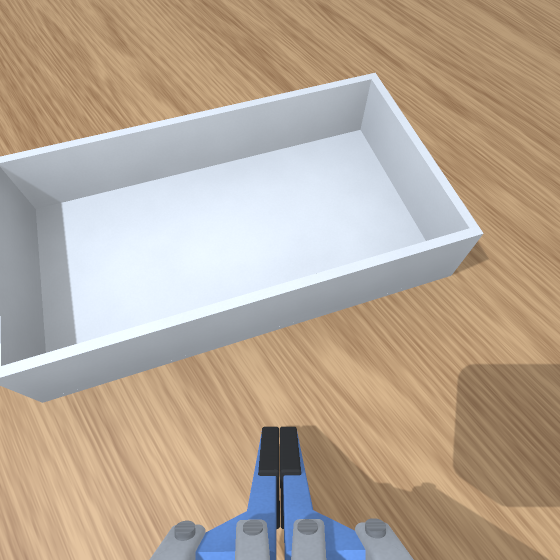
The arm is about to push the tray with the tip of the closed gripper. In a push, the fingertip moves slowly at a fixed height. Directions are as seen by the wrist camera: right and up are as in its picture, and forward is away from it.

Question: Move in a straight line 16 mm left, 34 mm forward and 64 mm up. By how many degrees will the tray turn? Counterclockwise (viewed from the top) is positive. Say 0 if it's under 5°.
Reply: 0
